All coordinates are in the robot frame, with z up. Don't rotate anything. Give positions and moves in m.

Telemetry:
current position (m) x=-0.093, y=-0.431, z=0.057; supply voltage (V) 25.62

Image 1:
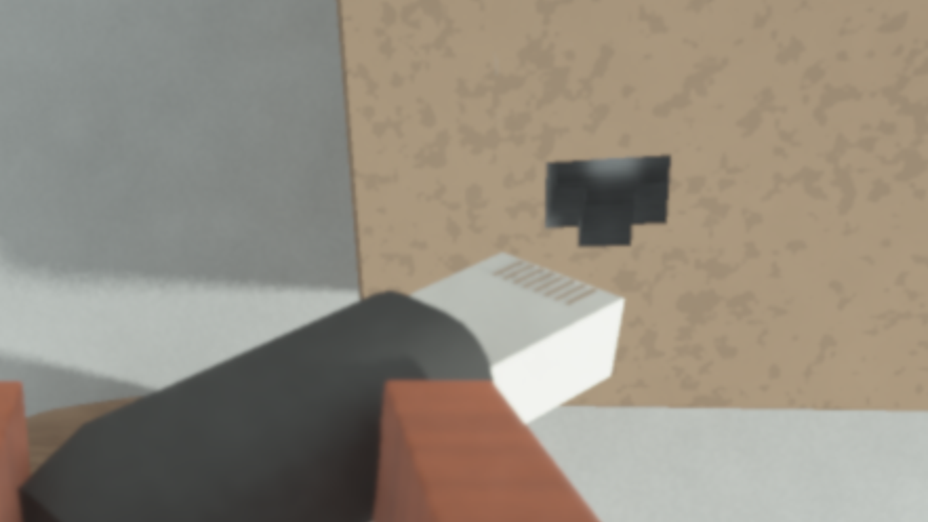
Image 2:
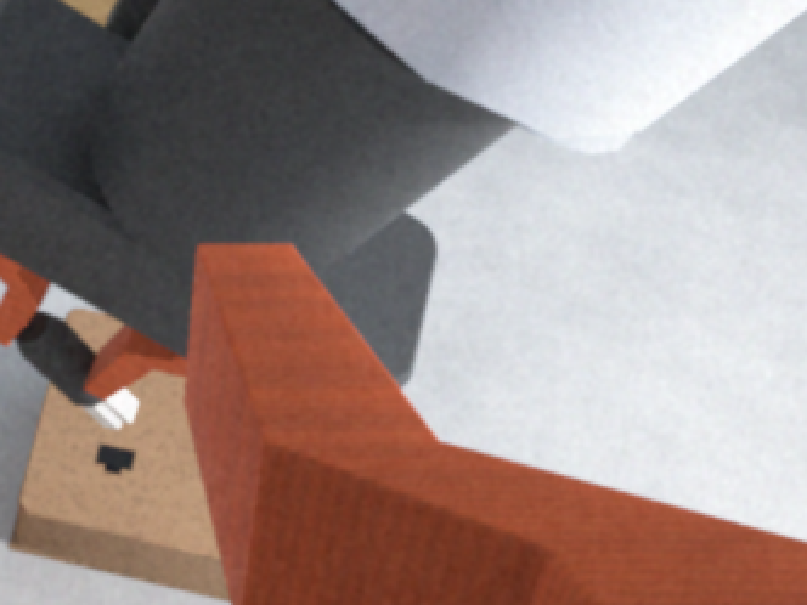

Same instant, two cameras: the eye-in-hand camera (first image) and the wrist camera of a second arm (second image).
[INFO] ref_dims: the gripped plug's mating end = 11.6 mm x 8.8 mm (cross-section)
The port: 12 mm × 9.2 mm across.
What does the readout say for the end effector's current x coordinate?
-0.093 m
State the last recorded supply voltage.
25.62 V
